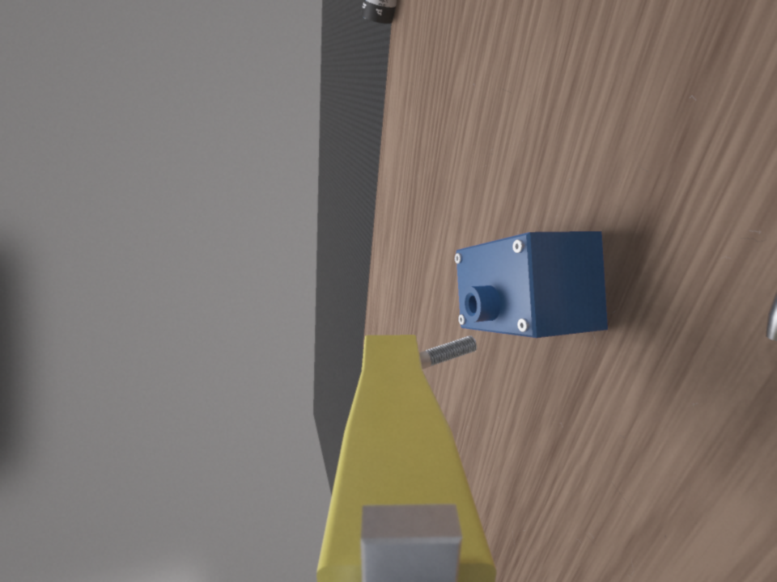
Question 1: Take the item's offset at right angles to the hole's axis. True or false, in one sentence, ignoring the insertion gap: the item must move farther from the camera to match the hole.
True, it must move farther from the camera.
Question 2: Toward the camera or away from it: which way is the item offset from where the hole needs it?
Toward
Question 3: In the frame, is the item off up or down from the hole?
down
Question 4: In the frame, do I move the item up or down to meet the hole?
up
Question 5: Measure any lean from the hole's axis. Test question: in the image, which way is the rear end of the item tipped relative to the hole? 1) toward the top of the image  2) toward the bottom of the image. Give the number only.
2
